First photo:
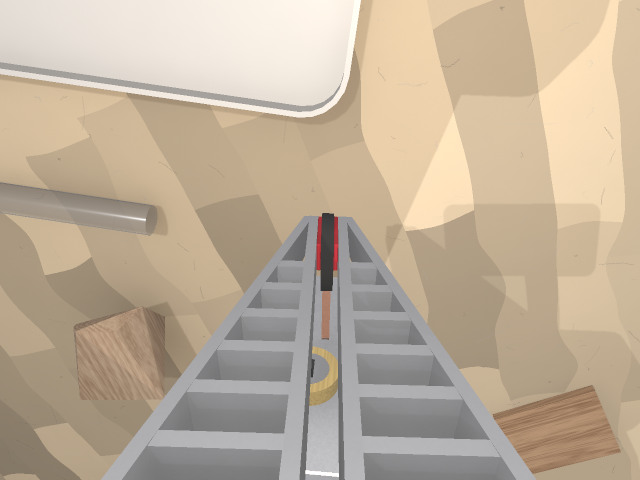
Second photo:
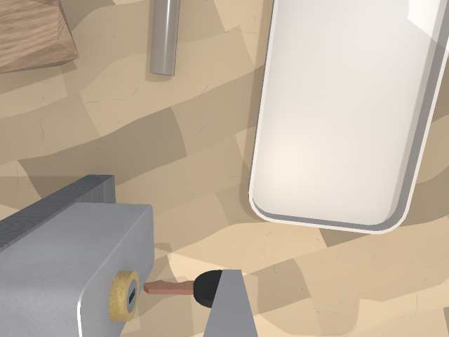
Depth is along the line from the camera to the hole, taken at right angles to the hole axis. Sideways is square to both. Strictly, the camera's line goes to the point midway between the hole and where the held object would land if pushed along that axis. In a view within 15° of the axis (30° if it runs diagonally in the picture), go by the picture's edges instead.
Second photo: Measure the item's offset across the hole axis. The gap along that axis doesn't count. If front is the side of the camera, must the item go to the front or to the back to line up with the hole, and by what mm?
To the front, 13.6 mm.
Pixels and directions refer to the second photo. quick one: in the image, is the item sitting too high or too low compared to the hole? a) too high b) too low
a
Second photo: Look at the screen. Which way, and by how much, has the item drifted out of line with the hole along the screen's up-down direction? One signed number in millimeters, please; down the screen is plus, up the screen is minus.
-3.9 mm
